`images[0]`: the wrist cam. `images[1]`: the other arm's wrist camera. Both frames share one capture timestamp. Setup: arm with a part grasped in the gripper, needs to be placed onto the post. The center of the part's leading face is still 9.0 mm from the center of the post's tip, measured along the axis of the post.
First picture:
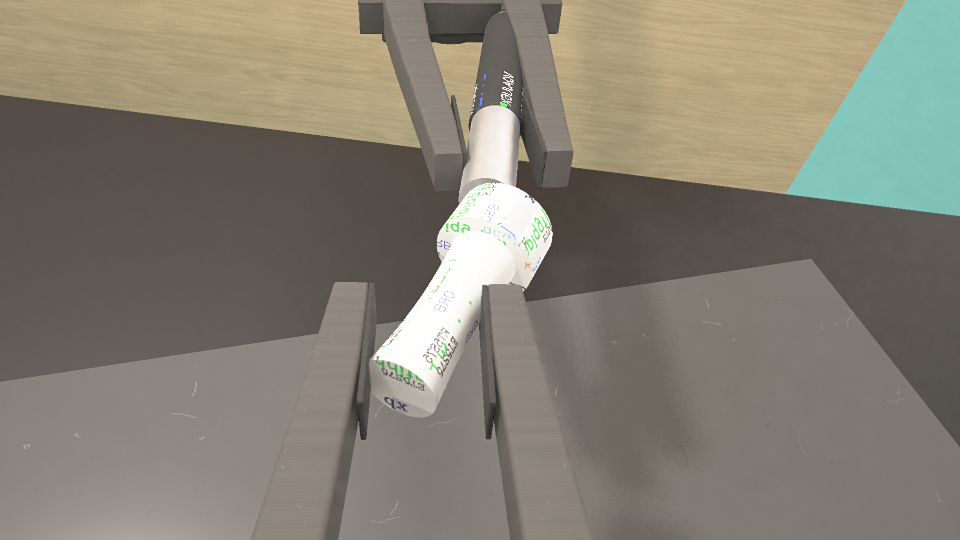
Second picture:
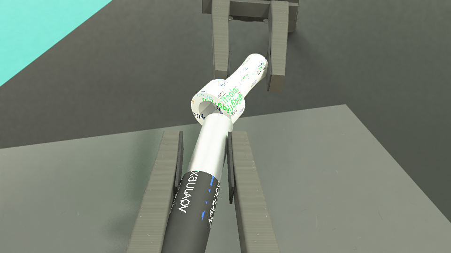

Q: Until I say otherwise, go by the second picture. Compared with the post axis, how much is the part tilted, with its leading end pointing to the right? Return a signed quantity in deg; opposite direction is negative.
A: -19
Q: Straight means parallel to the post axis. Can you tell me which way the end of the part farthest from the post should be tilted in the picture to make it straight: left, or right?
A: Left
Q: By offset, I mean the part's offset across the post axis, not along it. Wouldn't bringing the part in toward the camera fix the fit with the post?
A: Yes
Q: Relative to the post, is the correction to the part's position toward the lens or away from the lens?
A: Toward the lens
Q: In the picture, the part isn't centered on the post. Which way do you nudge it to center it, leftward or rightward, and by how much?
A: Rightward, 6.1 mm
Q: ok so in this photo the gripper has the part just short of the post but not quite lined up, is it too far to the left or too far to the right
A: too far to the left
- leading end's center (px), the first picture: (506, 223)
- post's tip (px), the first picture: (486, 201)
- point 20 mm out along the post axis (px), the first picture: (481, 245)
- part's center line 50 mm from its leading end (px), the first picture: (426, 347)
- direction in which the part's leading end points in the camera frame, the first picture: [0.40, -0.63, 0.67]
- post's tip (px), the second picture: (218, 124)
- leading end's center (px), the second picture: (210, 113)
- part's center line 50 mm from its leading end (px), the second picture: (248, 74)
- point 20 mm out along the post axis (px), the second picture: (224, 102)
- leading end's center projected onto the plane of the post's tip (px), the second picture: (207, 123)
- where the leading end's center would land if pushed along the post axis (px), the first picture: (507, 204)
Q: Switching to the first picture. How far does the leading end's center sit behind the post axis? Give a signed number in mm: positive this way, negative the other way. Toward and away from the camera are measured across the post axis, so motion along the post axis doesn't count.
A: +0.5
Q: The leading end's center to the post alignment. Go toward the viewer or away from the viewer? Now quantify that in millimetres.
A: toward, 0.5 mm
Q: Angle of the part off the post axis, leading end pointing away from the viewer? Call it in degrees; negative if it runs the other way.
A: -1
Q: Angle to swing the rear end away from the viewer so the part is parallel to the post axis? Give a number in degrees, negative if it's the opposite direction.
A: -1
